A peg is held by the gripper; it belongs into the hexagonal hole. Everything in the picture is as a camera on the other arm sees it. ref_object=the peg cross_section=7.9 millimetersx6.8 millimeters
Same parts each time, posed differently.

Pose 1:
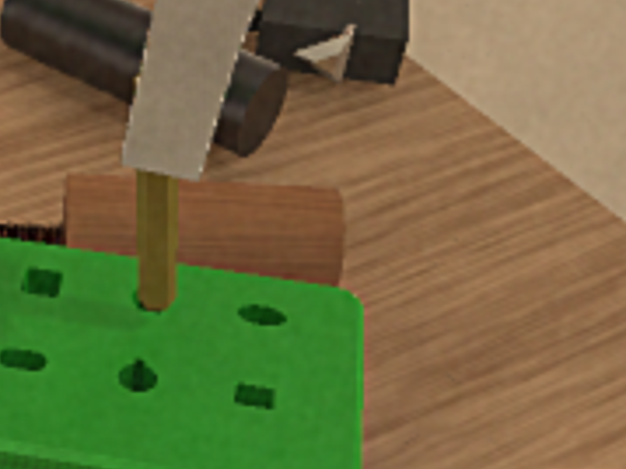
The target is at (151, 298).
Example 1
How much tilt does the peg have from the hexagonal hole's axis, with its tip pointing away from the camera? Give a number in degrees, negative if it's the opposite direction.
+5
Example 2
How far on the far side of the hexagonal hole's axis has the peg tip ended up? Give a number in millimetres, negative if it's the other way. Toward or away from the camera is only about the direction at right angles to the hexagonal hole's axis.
-7.9
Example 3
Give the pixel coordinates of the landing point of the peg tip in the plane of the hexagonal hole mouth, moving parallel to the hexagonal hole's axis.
(152, 324)

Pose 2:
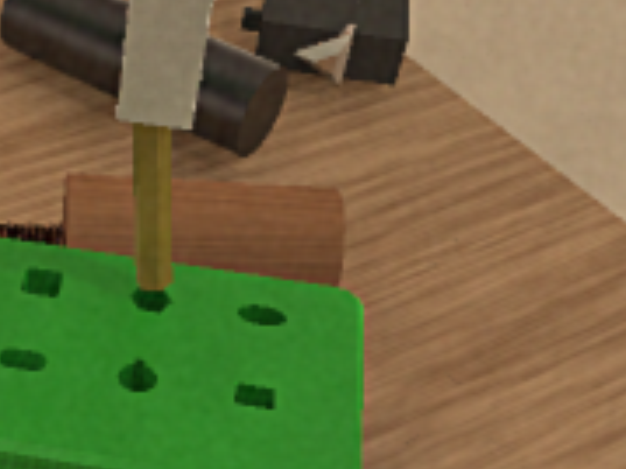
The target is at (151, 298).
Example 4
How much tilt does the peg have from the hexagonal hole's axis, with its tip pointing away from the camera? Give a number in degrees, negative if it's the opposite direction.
-9
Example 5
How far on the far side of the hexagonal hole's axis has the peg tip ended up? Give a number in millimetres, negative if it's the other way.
+1.6
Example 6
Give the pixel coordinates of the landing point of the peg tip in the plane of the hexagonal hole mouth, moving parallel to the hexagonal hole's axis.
(152, 293)

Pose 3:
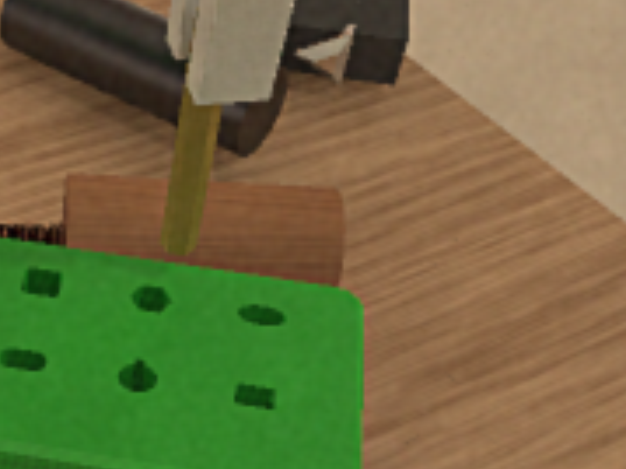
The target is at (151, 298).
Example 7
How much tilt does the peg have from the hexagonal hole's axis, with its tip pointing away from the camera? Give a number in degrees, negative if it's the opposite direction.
-1
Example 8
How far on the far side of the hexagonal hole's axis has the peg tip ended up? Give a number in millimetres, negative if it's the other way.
+9.9
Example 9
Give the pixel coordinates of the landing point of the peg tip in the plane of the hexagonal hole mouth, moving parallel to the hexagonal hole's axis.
(173, 271)

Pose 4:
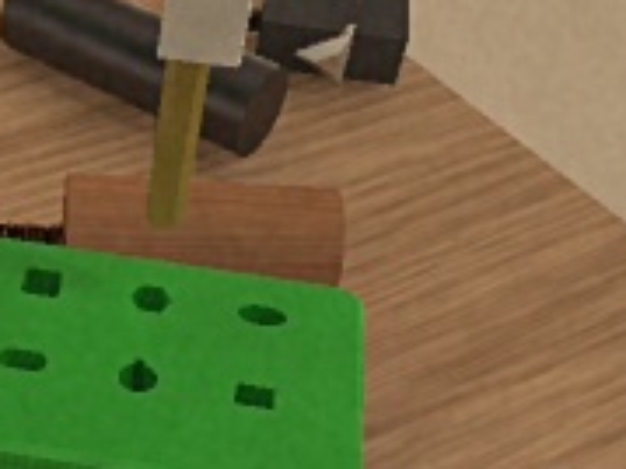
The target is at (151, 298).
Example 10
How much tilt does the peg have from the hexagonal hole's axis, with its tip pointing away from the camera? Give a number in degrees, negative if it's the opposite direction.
0
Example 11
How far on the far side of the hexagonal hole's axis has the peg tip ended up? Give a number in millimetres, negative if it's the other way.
0.0
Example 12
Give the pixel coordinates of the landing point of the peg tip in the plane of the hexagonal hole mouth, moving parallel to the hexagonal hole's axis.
(151, 298)

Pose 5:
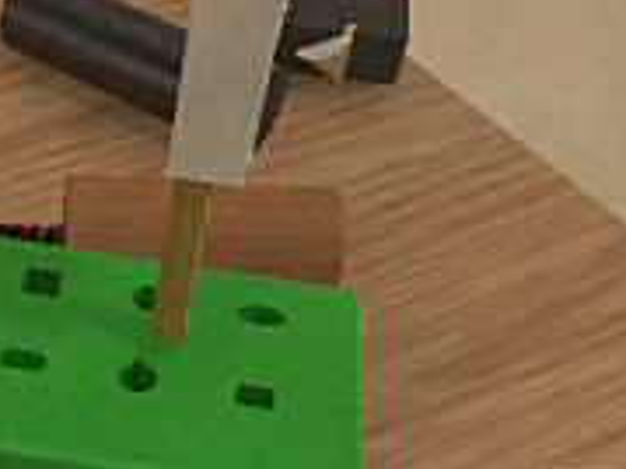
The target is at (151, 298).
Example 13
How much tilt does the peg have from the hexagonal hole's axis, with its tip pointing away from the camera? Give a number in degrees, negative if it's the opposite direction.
-6
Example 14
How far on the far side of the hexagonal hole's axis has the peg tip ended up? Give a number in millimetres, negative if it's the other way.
-12.1
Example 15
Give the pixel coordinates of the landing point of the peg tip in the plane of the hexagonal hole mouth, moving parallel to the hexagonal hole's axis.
(166, 341)

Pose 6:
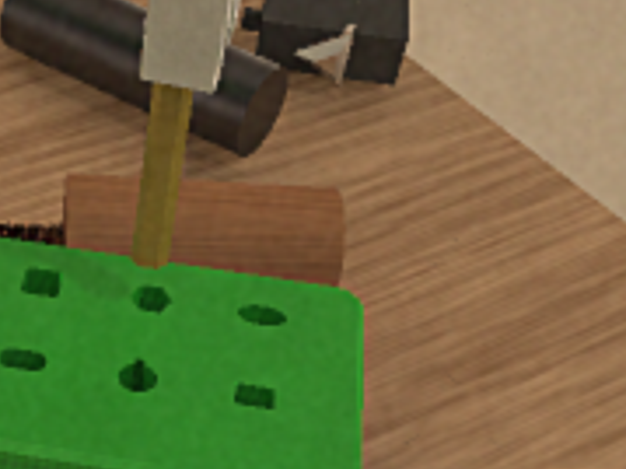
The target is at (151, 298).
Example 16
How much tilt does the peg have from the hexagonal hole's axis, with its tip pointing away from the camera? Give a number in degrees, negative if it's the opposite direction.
-18
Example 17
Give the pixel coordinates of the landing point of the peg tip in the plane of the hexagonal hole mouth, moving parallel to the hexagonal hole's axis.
(143, 297)

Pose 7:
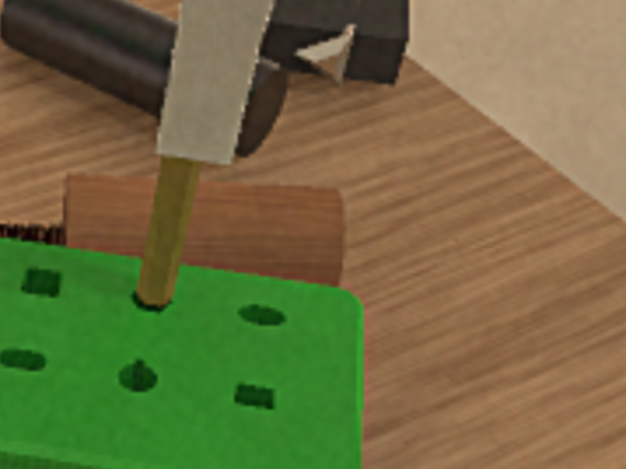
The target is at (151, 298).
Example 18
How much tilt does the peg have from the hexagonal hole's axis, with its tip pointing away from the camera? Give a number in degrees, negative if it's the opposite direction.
-2
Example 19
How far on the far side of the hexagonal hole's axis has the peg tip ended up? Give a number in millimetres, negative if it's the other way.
+1.2
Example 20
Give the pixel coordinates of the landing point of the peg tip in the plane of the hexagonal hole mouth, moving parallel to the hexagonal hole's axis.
(154, 295)

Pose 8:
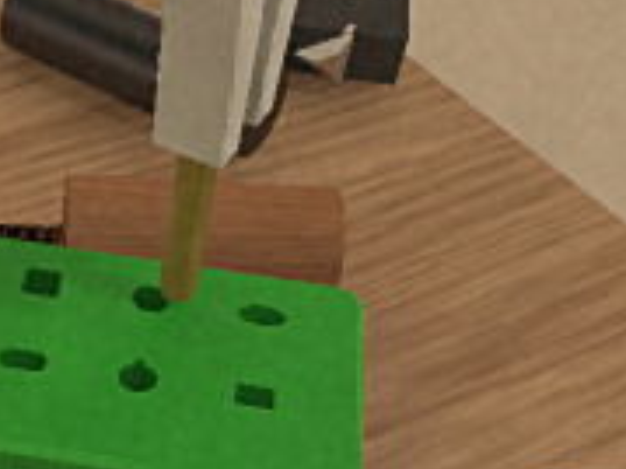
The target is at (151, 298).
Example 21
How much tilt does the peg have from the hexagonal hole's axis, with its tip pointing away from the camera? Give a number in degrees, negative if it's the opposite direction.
+1
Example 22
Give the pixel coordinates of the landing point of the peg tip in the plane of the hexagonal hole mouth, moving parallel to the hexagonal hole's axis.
(174, 301)
